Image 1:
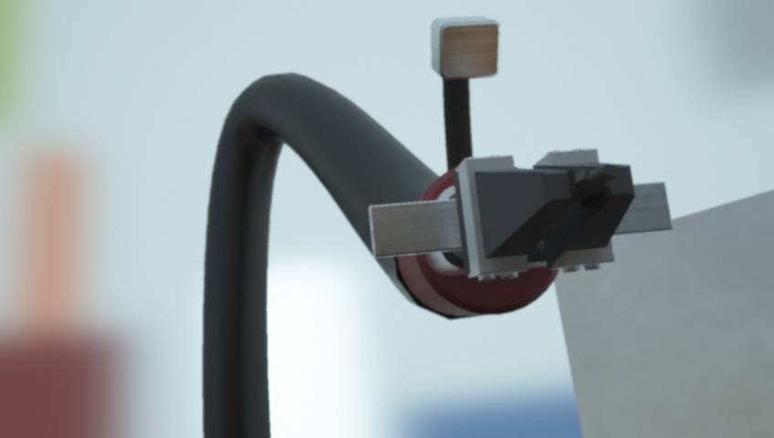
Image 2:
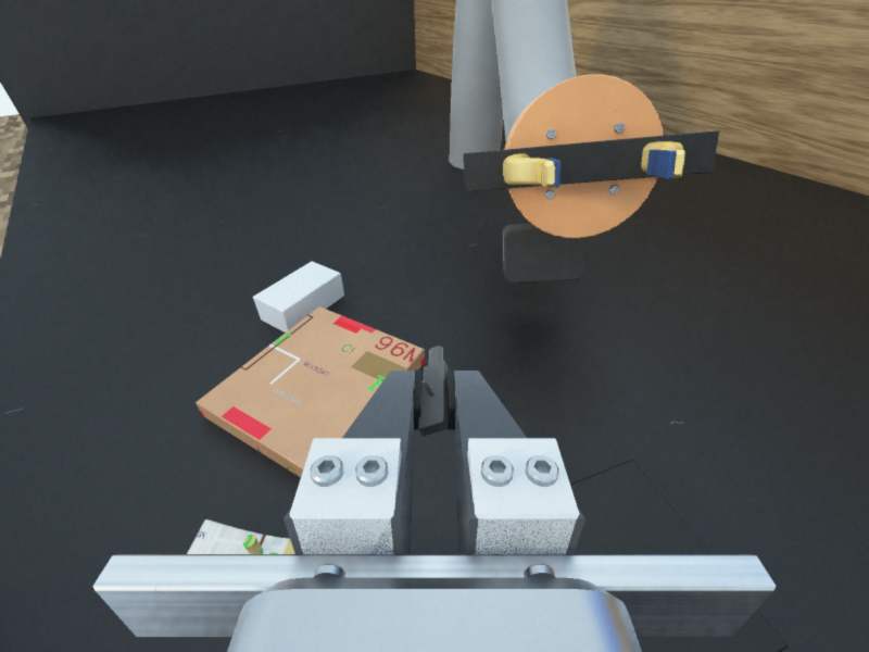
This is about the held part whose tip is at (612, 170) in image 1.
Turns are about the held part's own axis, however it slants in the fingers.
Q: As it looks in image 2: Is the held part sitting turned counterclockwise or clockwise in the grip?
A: Counterclockwise
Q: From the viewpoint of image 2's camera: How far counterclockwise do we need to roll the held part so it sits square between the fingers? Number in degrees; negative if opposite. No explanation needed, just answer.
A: -24
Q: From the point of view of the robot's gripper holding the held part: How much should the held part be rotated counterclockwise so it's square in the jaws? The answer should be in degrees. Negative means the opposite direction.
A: -24
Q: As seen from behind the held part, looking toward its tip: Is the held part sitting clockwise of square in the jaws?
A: No
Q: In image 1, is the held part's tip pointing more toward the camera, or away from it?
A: Toward
